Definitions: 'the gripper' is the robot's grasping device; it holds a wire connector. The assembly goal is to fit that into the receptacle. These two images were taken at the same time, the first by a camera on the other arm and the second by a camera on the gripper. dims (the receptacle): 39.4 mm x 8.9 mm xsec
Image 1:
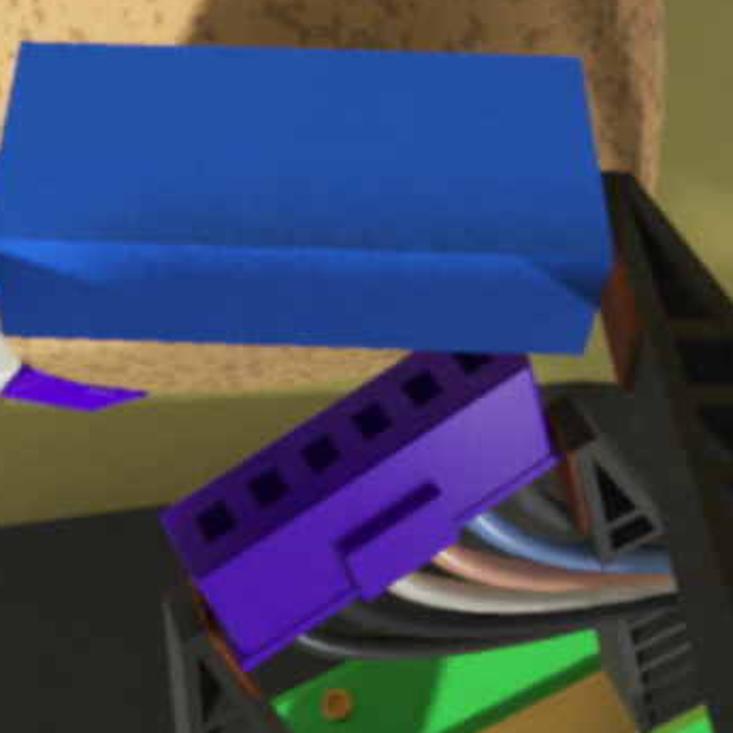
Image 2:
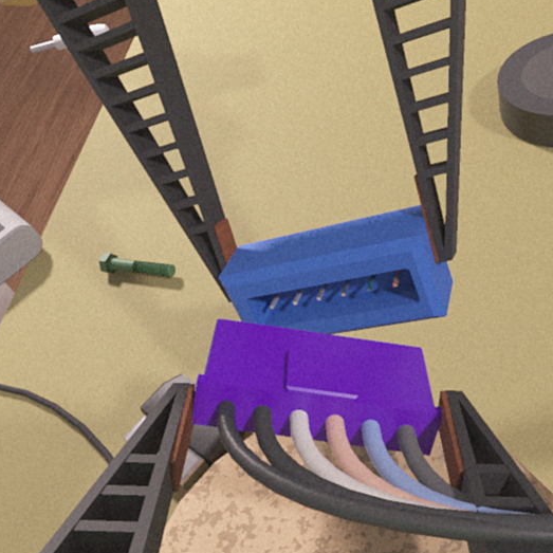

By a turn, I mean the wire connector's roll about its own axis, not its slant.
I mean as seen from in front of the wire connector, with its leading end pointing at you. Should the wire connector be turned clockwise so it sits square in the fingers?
Yes
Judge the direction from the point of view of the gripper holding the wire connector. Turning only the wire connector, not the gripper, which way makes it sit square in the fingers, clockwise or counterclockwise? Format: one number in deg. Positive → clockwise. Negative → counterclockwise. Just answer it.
-8
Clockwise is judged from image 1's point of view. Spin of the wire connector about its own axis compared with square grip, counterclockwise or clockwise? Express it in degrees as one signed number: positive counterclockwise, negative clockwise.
8
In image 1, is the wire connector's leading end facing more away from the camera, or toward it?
Toward
